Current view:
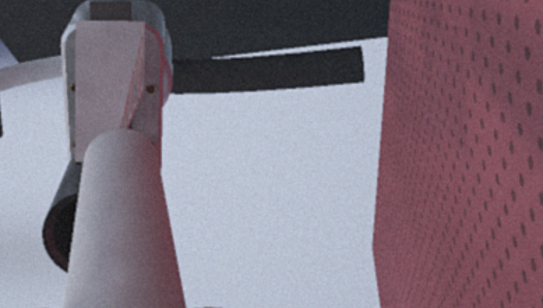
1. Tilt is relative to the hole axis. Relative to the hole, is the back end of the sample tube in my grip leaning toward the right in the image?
Yes

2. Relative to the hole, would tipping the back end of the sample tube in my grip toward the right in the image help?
No

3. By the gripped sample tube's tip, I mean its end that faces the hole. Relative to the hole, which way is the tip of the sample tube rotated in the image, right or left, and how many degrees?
Left, 5 degrees

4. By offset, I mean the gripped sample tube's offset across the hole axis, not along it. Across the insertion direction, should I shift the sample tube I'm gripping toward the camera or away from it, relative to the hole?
I should shift it away from the camera.

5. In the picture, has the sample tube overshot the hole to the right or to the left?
It has overshot to the right.
